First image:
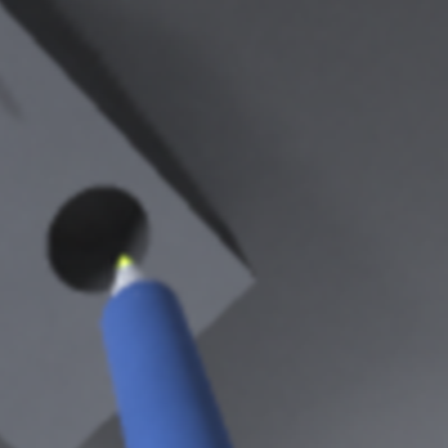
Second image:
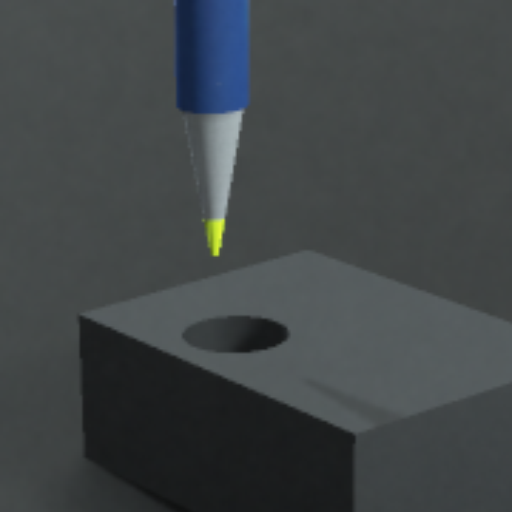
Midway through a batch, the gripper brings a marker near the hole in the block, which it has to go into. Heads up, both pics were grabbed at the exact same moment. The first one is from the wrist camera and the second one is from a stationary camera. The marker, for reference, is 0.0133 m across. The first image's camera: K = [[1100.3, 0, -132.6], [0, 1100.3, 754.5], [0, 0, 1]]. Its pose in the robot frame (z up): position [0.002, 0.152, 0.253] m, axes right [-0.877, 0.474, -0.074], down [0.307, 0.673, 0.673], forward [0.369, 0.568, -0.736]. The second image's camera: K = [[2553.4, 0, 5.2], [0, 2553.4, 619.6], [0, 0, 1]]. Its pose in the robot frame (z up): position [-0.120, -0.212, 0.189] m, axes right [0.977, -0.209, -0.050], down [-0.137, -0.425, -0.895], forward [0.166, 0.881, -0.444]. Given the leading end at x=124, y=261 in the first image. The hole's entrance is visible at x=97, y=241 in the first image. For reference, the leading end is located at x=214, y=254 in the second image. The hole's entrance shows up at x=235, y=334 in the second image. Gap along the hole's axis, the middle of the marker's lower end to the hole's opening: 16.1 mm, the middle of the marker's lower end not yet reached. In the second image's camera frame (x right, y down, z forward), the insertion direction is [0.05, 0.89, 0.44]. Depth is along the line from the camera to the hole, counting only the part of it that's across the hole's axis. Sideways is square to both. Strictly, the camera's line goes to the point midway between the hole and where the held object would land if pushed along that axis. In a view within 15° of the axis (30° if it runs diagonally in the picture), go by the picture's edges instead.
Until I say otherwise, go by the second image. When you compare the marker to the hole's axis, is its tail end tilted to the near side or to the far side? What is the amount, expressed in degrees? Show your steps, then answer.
Leading end at x=214, y=254
30 mm back along its center line: x=212, y=96
If it were straight, that would be at x=212, y=96
The difference has a component of 0.0 px to the far side
At about 1.45 px/mm, that's 0.0 / 1.45 = 0.0 mm
Its tail end leans asin(0.0 / 30) = 0° that way
Answer: 0°

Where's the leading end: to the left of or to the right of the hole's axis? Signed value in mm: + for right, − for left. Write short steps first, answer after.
Leading end at x=214, y=254, hole at x=235, y=334
Gap along the axis ≈ 16.1 mm
Pushed straight in, it lands at x=215, y=336
Its miss has a component of 19.9 px left
Scale that way ≈ 5.29 px/mm
Offset = 19.9 / 5.29 = 3.8 mm
Answer: -3.8
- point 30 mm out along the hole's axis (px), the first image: x=111, y=296
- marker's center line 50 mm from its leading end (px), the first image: x=156, y=373
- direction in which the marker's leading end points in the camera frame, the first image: [0.07, -0.67, 0.74]
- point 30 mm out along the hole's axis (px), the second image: x=234, y=180
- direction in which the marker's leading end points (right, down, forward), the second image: [0.05, 0.89, 0.44]
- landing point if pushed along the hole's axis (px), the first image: x=117, y=233

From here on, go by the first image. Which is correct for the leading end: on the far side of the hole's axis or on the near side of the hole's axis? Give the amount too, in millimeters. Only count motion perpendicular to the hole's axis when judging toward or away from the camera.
0.0 mm
